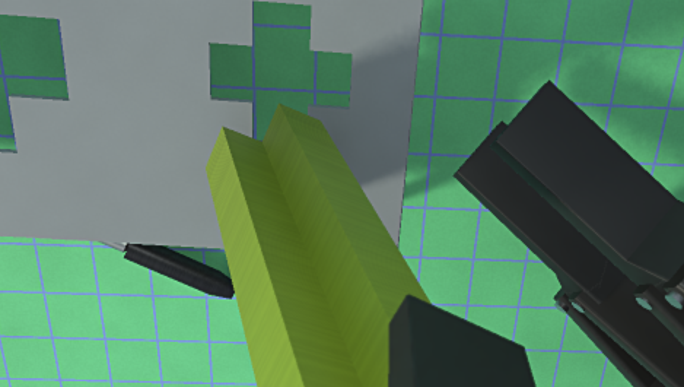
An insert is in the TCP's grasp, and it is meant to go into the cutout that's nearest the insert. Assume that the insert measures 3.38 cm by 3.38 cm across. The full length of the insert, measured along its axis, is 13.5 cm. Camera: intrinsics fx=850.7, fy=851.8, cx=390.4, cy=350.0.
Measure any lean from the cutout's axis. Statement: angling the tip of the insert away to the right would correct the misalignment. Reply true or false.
true
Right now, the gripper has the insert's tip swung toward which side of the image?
Left
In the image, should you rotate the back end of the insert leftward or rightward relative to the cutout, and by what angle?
Leftward, 12°
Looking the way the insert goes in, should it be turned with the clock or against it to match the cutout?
Against it
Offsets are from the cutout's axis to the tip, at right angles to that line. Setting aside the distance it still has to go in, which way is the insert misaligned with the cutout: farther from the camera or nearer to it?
Farther
